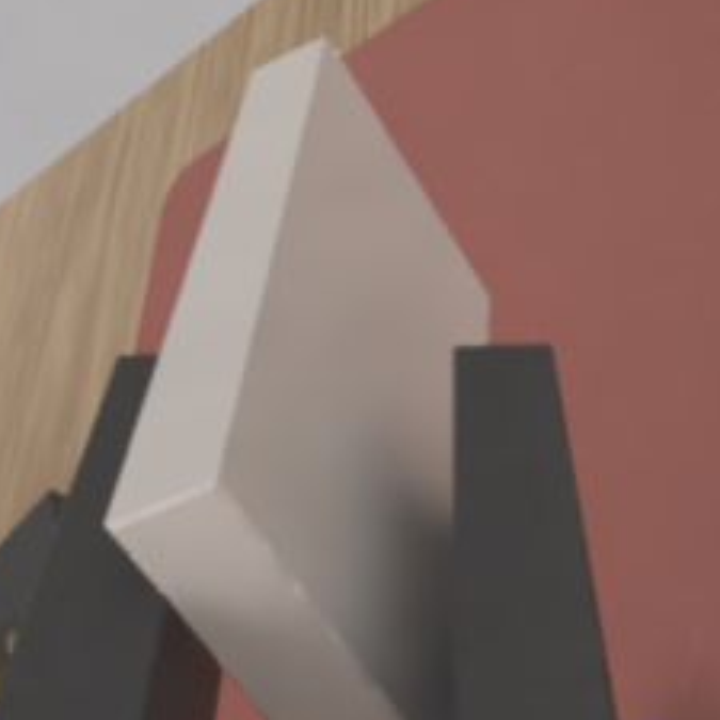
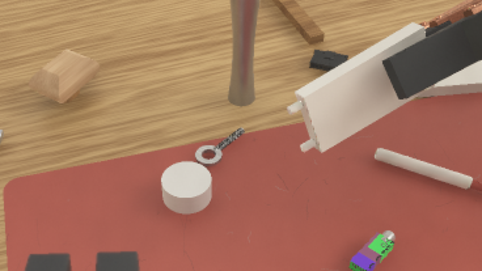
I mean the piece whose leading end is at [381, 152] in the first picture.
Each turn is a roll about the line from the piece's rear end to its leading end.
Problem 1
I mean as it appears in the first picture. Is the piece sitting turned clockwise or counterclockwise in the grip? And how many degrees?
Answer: Counterclockwise, 26°
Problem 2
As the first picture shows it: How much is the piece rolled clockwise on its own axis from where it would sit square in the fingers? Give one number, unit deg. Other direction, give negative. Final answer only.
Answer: -26
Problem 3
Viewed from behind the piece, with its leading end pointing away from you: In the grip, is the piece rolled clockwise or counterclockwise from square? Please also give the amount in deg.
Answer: Counterclockwise, 26°
